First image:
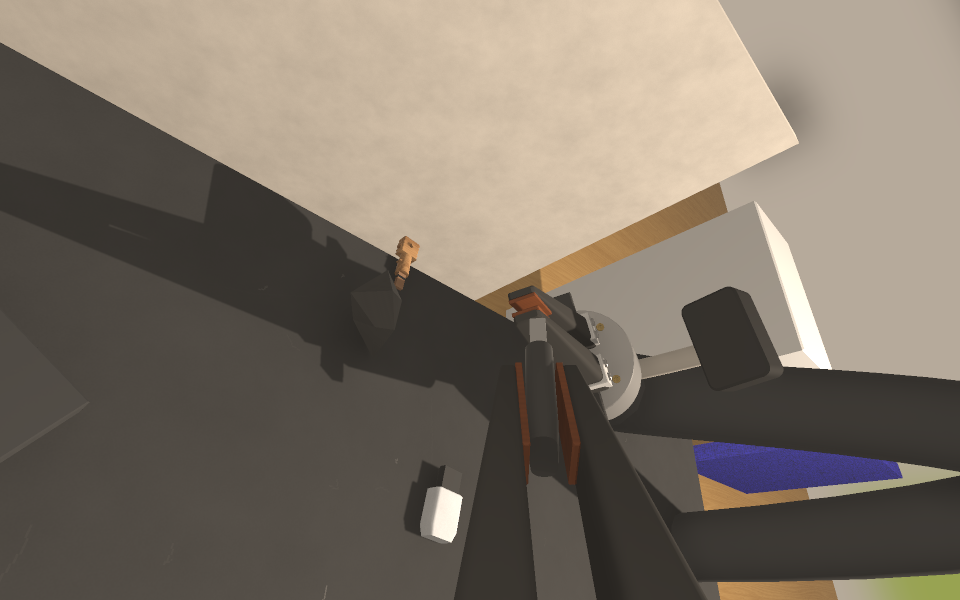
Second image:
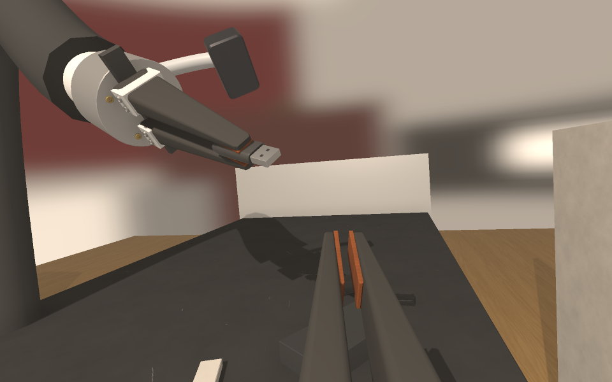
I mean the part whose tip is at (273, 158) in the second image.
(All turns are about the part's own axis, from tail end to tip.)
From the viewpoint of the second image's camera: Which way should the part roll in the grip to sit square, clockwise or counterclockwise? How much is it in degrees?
Counterclockwise, 6°
